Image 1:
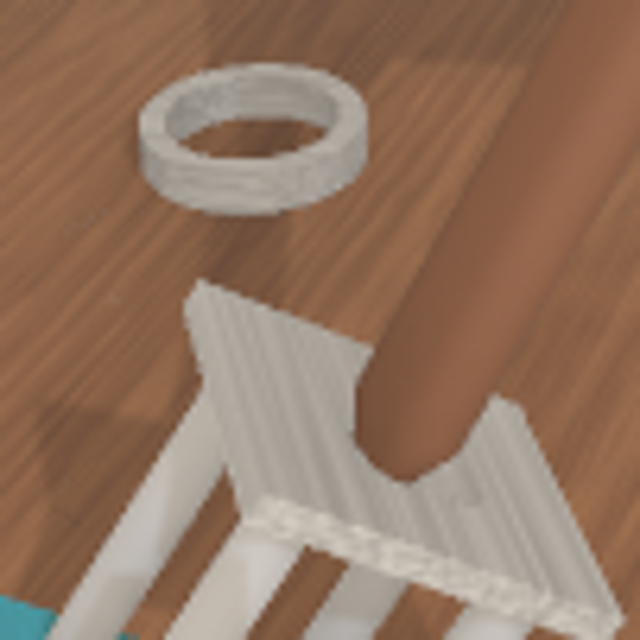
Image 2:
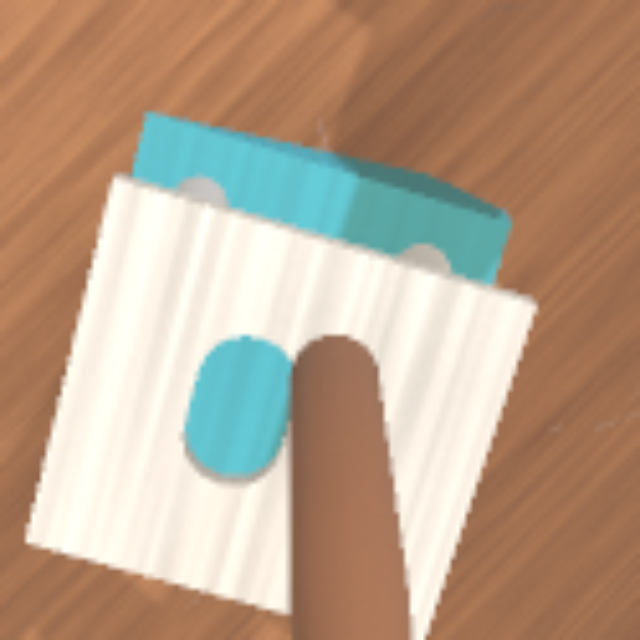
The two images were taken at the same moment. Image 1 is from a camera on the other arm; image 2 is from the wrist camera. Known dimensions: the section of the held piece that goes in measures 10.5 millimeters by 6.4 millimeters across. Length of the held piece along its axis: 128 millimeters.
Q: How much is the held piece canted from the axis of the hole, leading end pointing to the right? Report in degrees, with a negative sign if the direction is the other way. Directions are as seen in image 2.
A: -1
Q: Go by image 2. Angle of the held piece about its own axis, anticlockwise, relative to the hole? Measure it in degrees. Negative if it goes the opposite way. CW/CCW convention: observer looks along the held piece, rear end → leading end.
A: 17
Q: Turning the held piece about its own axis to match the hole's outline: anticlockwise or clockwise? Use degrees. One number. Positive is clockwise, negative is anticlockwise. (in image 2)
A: 17
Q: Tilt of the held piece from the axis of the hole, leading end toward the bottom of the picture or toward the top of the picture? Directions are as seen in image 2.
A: Up
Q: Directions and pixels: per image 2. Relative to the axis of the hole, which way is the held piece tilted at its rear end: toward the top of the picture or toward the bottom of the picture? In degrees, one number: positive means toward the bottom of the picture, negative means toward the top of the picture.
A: 4
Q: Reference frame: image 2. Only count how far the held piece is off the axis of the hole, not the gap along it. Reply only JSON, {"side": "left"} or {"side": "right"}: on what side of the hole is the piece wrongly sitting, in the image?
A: {"side": "right"}
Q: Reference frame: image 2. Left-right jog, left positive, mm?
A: 7.0 mm
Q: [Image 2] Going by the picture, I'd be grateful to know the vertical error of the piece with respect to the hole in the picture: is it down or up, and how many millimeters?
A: Up, 1.8 mm
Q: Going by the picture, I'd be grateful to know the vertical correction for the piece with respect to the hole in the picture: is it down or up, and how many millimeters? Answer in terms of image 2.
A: Down, 1.8 mm
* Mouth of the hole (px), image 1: (435, 457)
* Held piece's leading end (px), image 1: (383, 458)
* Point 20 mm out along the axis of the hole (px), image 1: (573, 255)
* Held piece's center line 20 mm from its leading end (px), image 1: (510, 236)
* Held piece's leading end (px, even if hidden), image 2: (333, 388)
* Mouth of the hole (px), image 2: (240, 412)
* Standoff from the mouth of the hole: 0.4 mm
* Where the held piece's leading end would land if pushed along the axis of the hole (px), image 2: (333, 387)
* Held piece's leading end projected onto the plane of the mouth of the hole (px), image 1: (381, 462)
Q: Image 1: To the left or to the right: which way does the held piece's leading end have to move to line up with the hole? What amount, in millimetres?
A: Right, 3.3 mm
